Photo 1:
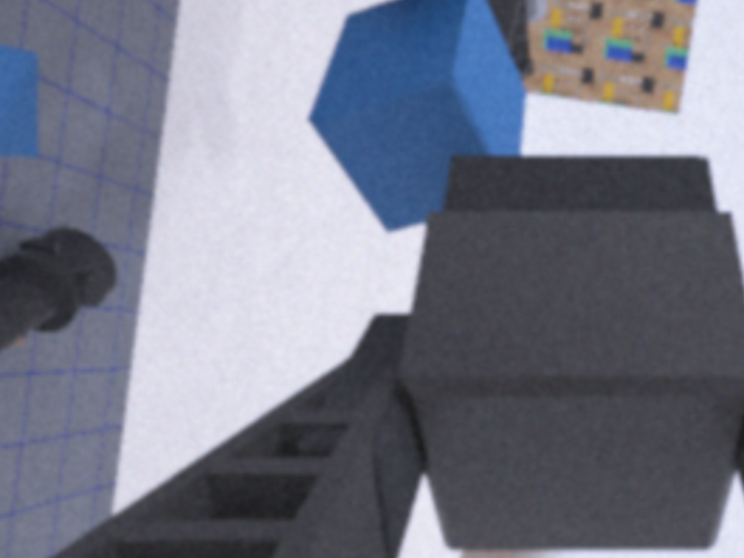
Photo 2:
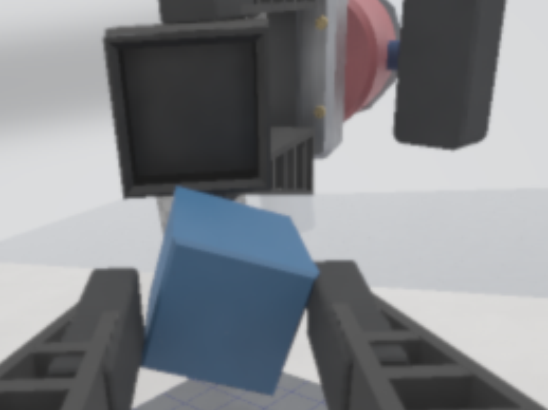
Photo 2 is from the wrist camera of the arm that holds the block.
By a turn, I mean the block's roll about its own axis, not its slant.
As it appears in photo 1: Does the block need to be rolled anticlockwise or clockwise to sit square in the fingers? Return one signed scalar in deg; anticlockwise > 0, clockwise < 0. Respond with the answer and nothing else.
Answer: -18
